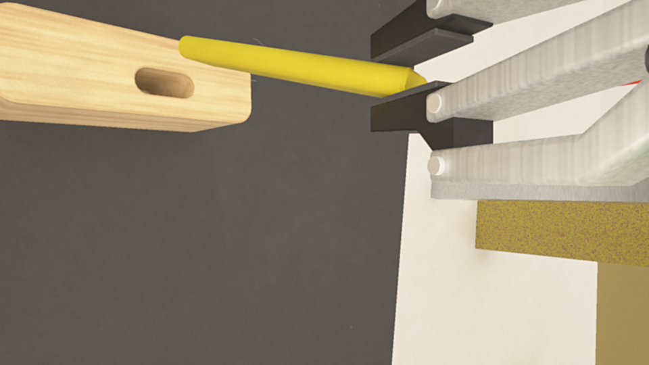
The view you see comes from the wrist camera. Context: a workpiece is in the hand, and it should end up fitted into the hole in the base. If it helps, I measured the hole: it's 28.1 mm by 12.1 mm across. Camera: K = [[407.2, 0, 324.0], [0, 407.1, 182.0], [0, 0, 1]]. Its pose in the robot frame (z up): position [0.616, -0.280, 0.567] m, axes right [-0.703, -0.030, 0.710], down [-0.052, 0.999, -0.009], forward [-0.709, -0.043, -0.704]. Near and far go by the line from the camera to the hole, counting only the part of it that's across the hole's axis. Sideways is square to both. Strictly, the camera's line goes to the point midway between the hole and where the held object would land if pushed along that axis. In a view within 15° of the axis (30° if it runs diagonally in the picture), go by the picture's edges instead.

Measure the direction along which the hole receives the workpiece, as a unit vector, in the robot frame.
[0.00, 0.00, -1.00]

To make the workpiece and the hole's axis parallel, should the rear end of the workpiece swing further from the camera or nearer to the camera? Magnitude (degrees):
Nearer, 4°

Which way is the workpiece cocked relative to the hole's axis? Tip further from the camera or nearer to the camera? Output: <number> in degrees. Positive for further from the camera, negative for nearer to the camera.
-4

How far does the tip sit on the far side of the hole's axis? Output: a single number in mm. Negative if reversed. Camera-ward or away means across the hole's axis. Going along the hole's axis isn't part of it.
9.7

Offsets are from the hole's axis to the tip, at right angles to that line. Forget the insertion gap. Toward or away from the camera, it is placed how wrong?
Too far away from the camera

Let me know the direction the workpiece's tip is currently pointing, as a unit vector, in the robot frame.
[0.27, -0.26, -0.93]

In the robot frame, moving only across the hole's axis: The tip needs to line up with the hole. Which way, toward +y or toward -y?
+y

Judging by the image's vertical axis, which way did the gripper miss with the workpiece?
Up

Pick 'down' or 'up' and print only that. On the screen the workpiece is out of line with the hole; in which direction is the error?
up

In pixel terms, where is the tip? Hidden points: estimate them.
[200, 51]

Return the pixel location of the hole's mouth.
[166, 83]

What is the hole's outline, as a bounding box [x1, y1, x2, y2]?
[135, 67, 195, 98]

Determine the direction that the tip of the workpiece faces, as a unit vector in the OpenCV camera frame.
[-0.84, -0.27, 0.47]

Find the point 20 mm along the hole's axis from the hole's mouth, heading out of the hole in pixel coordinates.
[187, 74]

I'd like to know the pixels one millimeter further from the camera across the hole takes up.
2.0

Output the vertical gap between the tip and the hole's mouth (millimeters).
21.8 mm

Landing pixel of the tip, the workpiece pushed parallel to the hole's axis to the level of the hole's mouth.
[177, 62]
